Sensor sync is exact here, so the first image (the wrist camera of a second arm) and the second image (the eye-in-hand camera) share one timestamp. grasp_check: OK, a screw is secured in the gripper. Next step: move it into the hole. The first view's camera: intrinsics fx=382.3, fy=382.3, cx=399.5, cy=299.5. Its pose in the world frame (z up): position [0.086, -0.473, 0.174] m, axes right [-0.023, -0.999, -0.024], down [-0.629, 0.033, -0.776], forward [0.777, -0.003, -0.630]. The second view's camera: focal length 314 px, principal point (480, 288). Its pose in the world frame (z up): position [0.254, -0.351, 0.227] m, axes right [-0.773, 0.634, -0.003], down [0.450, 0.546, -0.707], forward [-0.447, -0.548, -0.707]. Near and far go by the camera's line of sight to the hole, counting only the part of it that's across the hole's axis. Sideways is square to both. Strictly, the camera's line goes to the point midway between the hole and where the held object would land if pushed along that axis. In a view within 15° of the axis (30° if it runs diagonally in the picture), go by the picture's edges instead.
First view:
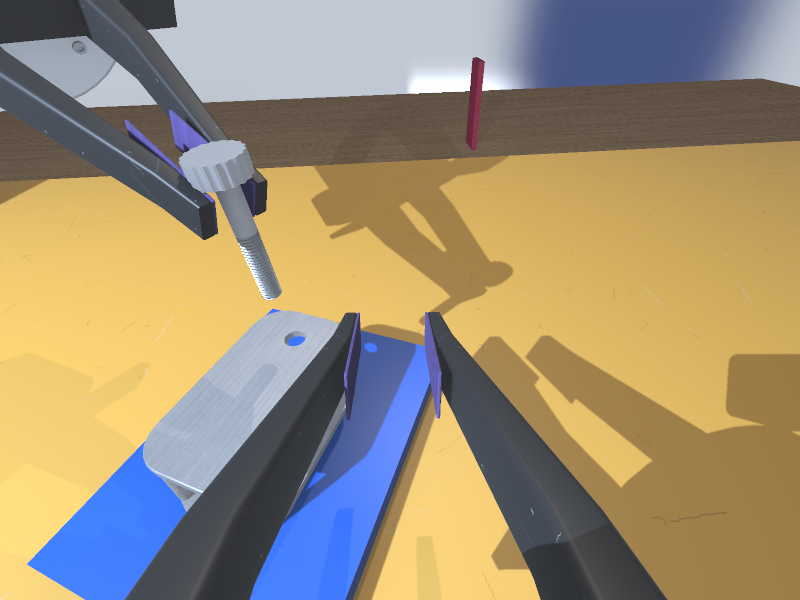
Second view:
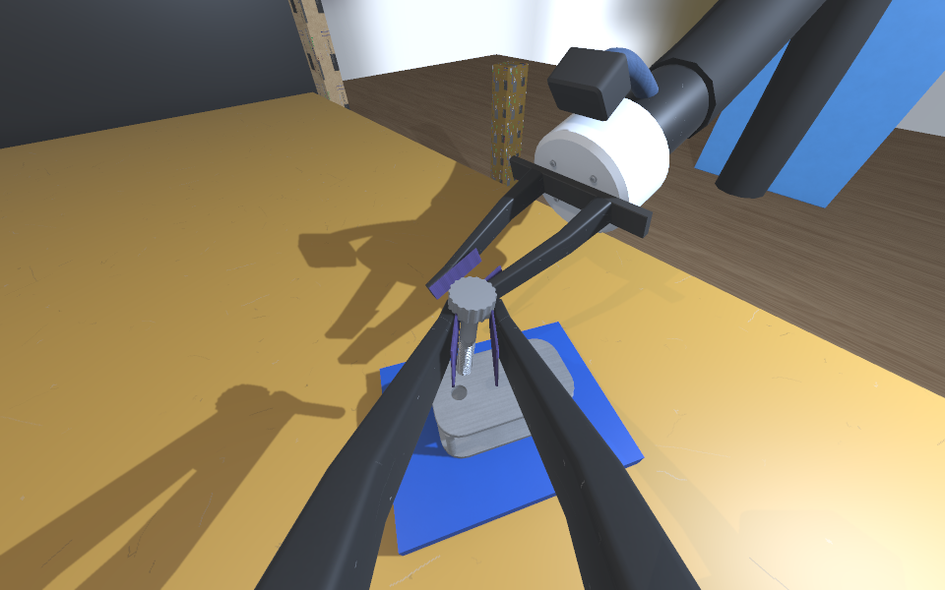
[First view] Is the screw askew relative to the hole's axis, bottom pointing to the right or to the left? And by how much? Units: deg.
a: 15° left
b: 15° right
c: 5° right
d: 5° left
c
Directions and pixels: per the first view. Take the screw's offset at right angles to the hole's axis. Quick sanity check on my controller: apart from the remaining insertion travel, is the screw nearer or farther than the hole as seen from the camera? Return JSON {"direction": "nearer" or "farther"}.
{"direction": "nearer"}
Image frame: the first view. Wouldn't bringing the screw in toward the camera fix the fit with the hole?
No
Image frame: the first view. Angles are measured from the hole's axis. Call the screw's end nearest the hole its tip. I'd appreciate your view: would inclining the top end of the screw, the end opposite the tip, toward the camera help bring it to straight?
No
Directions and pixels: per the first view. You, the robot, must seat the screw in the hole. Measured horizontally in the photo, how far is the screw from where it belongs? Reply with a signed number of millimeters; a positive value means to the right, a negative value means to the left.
-3.9 mm
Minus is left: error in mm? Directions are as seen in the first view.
-3.9 mm
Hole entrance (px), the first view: (295, 338)
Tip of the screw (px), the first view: (272, 293)
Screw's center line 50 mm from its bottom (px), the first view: (221, 174)
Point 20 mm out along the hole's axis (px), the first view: (285, 304)
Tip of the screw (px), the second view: (463, 369)
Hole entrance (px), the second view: (459, 392)
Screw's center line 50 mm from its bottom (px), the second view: (471, 304)
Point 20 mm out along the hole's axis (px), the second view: (457, 375)
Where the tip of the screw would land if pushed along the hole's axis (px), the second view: (465, 394)
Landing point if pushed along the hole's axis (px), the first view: (286, 342)
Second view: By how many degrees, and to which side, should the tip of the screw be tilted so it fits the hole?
6° to the right
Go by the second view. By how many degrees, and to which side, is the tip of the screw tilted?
6° to the left
